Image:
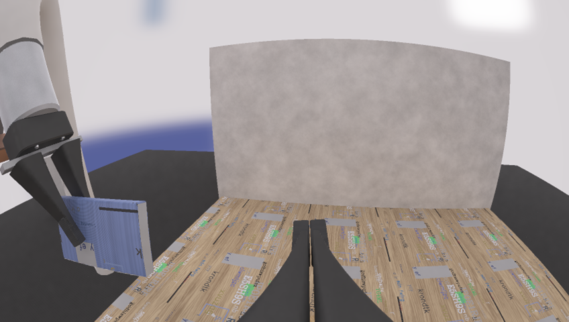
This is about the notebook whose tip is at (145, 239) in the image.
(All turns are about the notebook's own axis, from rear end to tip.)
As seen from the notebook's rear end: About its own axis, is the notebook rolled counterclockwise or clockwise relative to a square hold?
Counterclockwise
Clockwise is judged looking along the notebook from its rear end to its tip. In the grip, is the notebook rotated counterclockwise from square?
Yes
